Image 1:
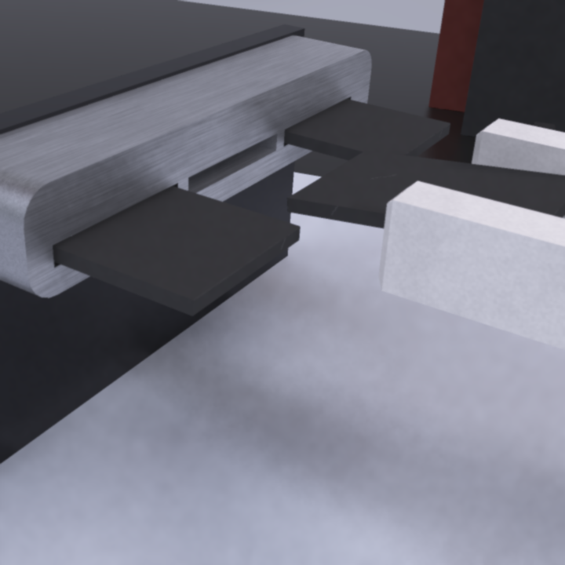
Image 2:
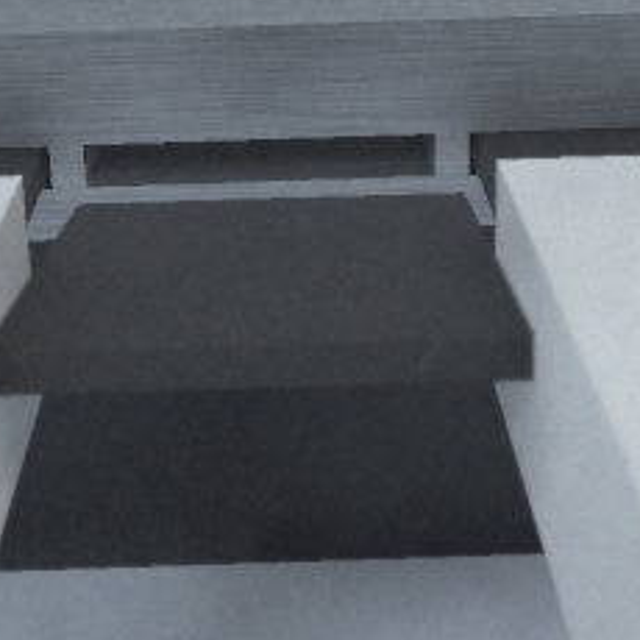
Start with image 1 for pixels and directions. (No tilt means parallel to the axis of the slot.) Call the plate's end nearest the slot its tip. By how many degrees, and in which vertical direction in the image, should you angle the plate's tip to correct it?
7° up
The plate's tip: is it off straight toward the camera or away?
Away, by 4°.
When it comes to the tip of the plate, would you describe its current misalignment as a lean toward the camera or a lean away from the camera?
Away
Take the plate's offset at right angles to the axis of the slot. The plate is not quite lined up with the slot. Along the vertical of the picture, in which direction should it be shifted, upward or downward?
Downward
